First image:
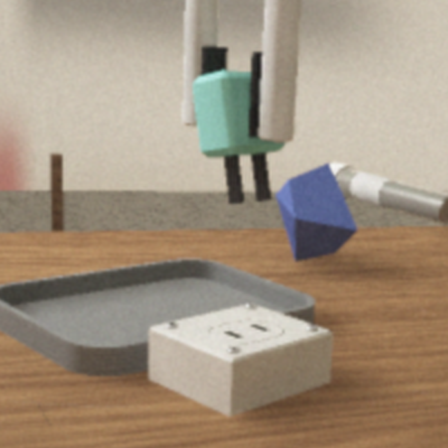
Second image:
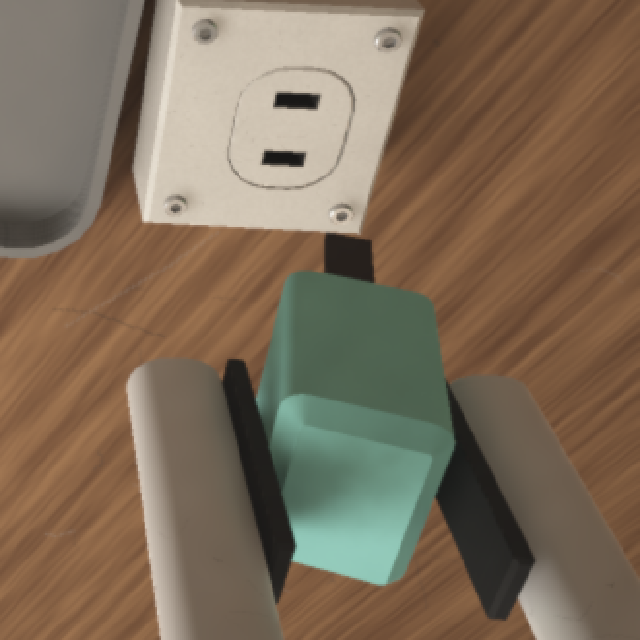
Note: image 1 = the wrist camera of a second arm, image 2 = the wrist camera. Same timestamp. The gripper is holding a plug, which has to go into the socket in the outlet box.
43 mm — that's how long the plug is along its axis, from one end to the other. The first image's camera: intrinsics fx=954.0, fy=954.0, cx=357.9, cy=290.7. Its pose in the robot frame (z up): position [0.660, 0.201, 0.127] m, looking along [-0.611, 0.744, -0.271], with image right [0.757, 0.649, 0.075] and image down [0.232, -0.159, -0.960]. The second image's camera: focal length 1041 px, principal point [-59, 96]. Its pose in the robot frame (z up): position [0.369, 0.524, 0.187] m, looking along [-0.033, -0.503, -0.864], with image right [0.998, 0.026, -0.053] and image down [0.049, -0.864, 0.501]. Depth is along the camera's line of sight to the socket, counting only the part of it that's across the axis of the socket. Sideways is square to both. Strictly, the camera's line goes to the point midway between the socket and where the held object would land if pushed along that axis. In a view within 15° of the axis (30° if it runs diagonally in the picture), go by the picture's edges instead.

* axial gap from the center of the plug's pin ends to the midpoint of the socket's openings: 45.1 mm
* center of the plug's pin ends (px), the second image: [338, 273]
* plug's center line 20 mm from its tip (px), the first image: [243, 143]

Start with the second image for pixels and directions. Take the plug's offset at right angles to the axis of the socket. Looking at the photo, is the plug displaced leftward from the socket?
Yes

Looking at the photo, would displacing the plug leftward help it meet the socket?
No

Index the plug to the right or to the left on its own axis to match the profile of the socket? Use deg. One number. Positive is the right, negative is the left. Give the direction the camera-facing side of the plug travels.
0.0

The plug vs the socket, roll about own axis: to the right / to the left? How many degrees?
0.0°
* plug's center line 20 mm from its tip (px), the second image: [340, 365]

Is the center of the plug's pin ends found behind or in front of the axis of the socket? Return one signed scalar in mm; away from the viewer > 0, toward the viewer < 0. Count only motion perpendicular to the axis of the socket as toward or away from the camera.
-4.7

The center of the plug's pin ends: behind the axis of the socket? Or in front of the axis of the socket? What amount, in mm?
4.7 mm in front
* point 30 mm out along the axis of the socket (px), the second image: [334, 228]
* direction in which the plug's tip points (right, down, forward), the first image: [0.11, 0.99, 0.10]
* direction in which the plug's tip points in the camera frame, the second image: [0.30, -0.47, 0.83]
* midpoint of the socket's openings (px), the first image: [246, 331]
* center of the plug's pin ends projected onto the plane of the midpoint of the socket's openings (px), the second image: [270, 115]

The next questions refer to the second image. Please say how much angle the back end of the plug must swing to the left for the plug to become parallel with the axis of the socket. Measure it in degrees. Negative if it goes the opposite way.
-12.3
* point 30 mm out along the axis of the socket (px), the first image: [250, 248]
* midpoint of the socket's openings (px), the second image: [290, 130]
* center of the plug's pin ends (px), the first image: [250, 202]
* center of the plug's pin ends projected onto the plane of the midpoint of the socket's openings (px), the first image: [245, 326]

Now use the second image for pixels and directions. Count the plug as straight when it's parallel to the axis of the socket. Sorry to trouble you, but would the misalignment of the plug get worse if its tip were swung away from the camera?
Yes

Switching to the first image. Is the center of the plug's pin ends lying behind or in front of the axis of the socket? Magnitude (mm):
5.2 mm behind

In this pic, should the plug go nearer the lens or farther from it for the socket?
Nearer

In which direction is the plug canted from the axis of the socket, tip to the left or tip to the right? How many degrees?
9.6° right

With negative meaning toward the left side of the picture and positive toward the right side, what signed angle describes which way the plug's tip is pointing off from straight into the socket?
+9.6°
